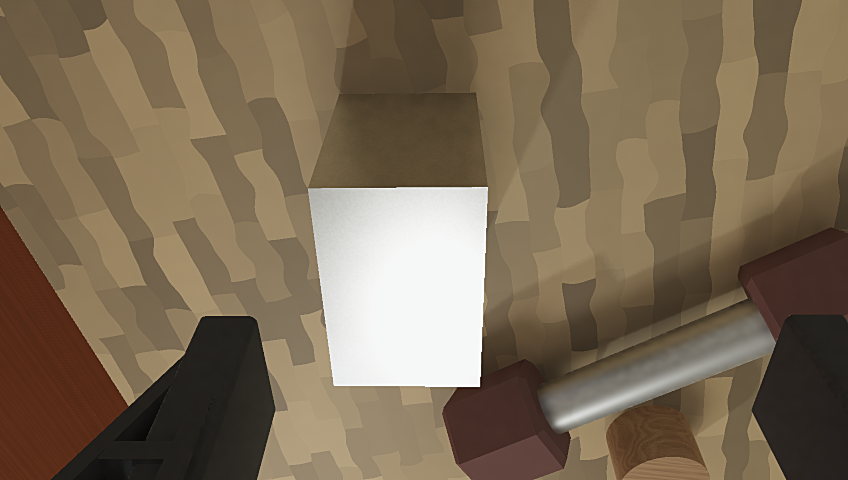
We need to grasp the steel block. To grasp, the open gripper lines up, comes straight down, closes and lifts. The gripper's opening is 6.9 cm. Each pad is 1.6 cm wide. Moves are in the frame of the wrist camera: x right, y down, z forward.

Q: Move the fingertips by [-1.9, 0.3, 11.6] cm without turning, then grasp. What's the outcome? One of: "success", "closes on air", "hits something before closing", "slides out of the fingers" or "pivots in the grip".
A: closes on air

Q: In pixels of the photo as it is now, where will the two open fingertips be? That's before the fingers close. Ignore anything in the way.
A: [293, 306] and [513, 305]

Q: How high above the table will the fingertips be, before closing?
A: 7.6 cm

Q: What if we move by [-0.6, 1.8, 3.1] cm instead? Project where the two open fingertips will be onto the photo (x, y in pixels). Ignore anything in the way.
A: [275, 431] and [646, 432]

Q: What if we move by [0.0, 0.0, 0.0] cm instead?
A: [267, 364] and [765, 363]

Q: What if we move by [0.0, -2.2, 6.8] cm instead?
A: [333, 221] and [620, 219]
